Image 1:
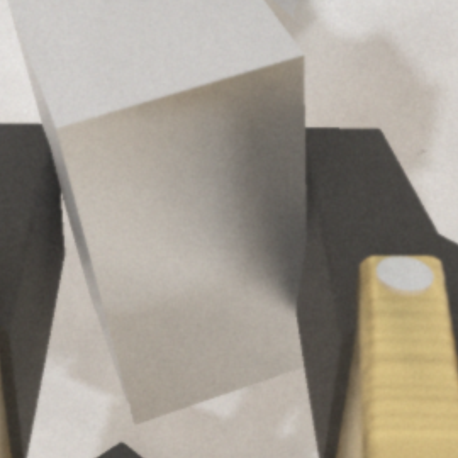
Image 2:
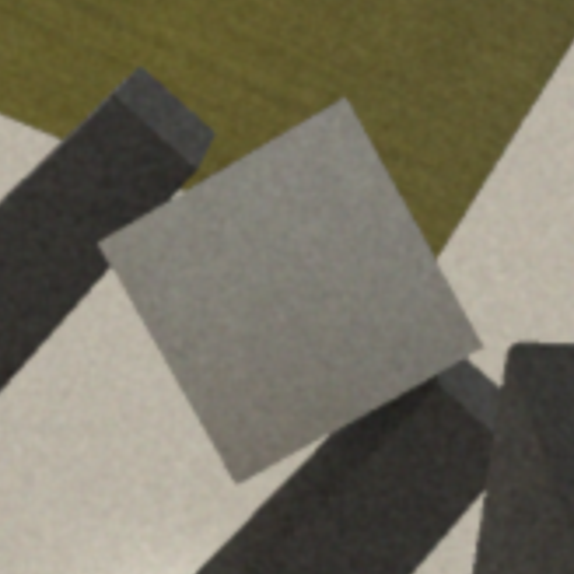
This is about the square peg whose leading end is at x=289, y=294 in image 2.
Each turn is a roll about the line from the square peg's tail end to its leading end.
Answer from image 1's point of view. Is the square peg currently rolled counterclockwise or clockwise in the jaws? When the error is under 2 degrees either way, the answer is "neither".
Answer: counterclockwise
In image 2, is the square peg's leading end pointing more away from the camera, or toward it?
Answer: toward
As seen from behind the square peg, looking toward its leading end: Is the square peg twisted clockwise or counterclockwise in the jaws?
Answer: counterclockwise
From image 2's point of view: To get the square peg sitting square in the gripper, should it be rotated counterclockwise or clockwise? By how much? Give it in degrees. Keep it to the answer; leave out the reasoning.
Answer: 19 degrees counterclockwise
